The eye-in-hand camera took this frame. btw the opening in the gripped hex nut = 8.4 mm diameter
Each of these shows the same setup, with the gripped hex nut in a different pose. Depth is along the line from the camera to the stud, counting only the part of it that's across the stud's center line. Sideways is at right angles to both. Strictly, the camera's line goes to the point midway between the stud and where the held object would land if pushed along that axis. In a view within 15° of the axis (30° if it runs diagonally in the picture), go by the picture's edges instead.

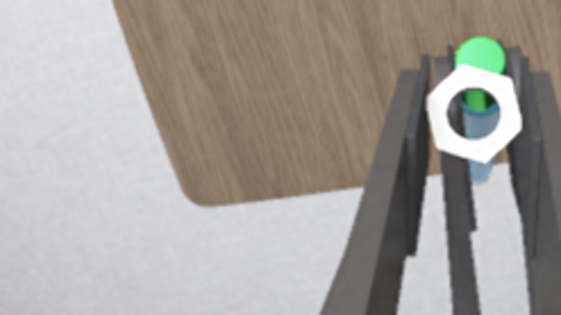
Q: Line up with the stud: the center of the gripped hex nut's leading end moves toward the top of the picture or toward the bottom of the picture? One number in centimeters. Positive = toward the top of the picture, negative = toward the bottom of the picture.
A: 1.0
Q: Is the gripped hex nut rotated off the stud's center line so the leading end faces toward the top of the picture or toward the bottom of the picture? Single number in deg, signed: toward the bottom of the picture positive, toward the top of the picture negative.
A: -7
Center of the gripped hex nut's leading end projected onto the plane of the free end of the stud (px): (474, 118)

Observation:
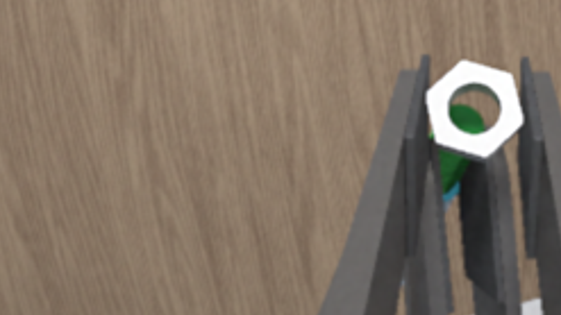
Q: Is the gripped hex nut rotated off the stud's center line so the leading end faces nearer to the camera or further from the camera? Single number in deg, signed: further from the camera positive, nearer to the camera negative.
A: 21
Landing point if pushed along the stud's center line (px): (470, 125)

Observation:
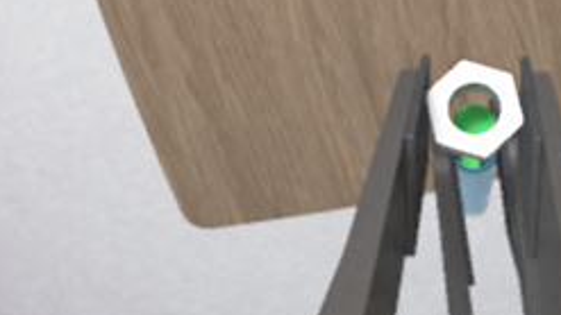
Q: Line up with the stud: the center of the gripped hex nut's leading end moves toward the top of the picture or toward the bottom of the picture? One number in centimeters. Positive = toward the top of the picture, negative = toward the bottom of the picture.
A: 0.0
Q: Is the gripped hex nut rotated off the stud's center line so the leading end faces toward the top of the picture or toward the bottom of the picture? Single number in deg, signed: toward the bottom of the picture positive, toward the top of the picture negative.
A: 0
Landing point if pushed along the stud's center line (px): (473, 126)

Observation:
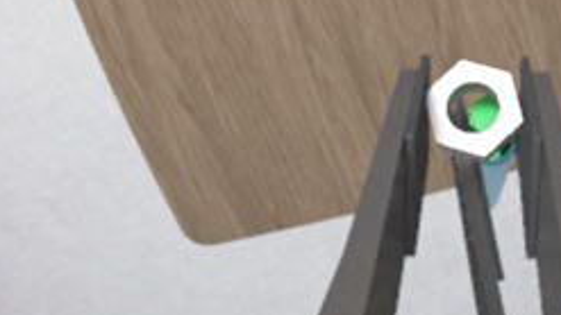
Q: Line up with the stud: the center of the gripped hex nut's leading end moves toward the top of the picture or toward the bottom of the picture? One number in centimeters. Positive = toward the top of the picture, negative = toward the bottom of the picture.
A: 0.1
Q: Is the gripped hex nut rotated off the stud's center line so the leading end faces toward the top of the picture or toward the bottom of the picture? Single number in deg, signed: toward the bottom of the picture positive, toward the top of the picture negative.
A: 1
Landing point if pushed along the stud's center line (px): (475, 120)

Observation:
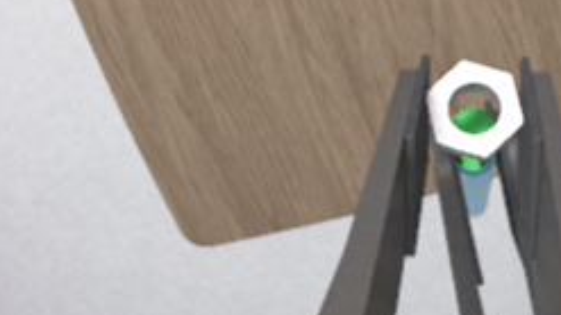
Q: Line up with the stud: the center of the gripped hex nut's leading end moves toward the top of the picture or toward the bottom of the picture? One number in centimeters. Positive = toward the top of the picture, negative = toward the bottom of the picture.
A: 0.0
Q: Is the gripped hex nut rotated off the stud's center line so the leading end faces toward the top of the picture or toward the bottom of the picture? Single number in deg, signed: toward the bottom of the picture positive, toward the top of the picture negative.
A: 0
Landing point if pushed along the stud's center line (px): (473, 129)

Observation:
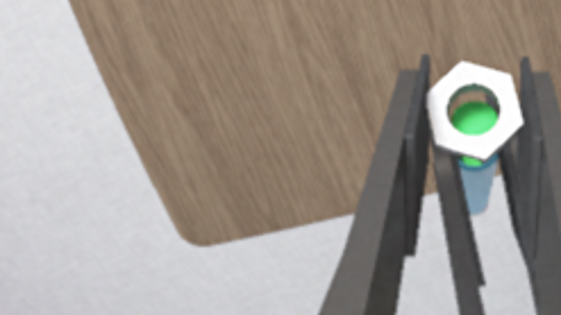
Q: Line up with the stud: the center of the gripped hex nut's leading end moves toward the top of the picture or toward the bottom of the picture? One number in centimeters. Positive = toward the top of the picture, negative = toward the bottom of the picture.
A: 0.0
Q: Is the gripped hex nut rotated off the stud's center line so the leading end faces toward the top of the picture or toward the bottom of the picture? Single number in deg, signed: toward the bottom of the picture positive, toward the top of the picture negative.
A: -2
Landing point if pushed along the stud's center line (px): (474, 121)

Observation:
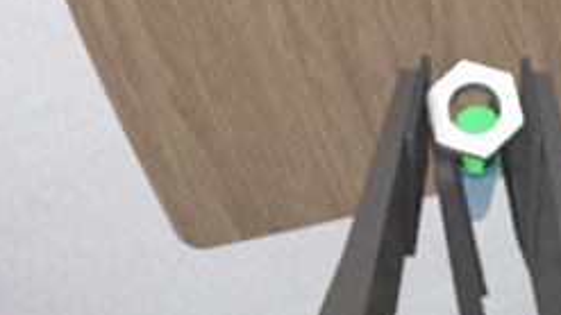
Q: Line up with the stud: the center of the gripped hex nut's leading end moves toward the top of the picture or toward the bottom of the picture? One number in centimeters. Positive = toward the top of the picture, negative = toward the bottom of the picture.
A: -0.2
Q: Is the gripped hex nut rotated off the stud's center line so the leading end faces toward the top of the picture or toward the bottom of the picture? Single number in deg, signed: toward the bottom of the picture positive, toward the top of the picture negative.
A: 0
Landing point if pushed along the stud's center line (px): (474, 117)

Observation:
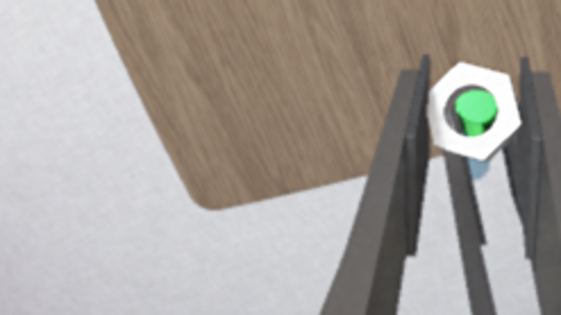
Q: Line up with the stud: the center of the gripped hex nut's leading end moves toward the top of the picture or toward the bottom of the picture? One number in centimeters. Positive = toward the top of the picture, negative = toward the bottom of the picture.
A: 0.6
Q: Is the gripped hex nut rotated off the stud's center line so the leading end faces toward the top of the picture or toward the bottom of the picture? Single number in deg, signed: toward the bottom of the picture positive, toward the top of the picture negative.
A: 0
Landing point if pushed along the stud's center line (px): (476, 135)
